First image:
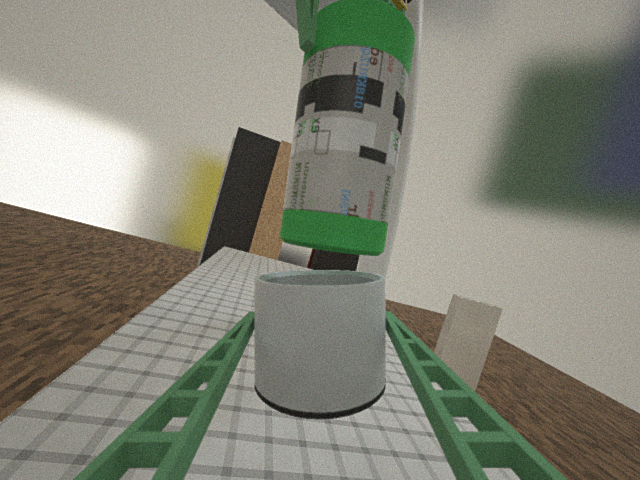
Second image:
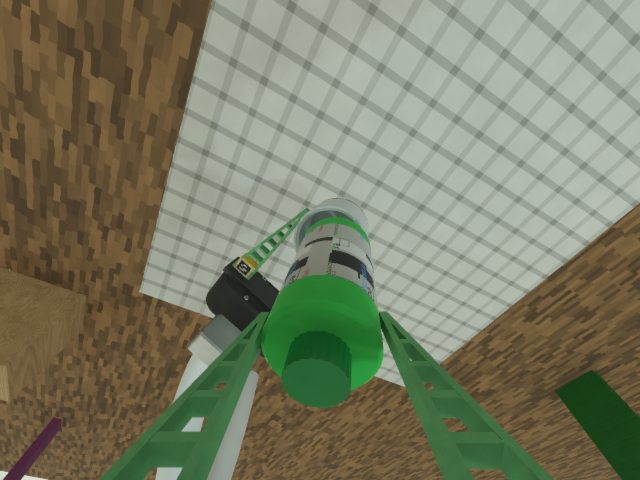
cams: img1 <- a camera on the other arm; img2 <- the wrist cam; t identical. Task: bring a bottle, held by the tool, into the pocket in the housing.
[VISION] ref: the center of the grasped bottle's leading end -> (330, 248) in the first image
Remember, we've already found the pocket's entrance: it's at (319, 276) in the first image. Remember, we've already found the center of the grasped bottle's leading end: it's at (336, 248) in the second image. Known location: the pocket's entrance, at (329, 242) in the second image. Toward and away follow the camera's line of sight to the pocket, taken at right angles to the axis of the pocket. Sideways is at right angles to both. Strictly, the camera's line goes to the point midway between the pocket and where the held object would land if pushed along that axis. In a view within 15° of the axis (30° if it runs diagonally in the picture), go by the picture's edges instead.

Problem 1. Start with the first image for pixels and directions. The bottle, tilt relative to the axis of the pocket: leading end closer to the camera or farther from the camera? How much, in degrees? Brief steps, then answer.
Leading end at (330, 248)
50 mm back along its center line: (346, 135)
If it were straight, that would be at (330, 136)
The difference has a component of 2.0 px closer to the camera
At about 0.94 px/mm, that's 2.0 / 0.94 = 2.1 mm
Its tail end leans asin(2.1 / 50) = 2° that way, so its leading end points farther from the camera
Final answer: farther, 2°
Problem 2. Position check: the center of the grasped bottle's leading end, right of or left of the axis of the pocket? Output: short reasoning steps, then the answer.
Leading end at (330, 248), pocket at (319, 276)
Gap along the axis ≈ 11.9 mm
Pushed straight in, it lands at (330, 274)
Its miss has a component of 11.0 px right
Scale that way ≈ 2.3 px/mm
Offset = 11.0 / 2.3 = 4.8 mm
Final answer: right
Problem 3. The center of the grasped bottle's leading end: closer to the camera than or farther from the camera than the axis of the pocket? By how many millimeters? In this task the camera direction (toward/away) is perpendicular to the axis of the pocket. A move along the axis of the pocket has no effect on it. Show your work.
The first image: leading end at (330, 248), pocket at (319, 276)
The second image: leading end at (336, 248), pocket at (329, 242)
Let g be the gap along the axis, d the offset away from the first image's camera, and s the offset to the right in the first image
s ≈ 4.8 mm
In the first image it looks 12.3 mm out along the axis: 0.99 g + 0.12 d = 12.3
In the second image it looks 1.1 mm out along the axis: 0.33 g - 0.91 d + 0.26 s = 1.1
Solving: g = 11.9 mm, d = 4.5 mm
Final answer: farther, 4.5 mm
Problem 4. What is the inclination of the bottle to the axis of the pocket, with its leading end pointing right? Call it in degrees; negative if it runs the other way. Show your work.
Leading end at (330, 248)
50 mm back along its center line: (346, 135)
If it were straight, that would be at (330, 136)
The difference has a component of 15.9 px right
At about 2.26 px/mm, that's 15.9 / 2.26 = 7.0 mm
Its tail end leans asin(7.0 / 50) = 8° that way, so its leading end points left
Final answer: -8
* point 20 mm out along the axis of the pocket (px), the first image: (319, 229)
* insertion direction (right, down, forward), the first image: [0.00, 1.00, -0.01]
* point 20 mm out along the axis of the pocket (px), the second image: (324, 251)
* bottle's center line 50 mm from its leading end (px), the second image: (329, 290)
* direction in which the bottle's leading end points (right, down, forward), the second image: [0.12, -0.40, 0.91]
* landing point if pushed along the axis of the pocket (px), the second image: (338, 243)
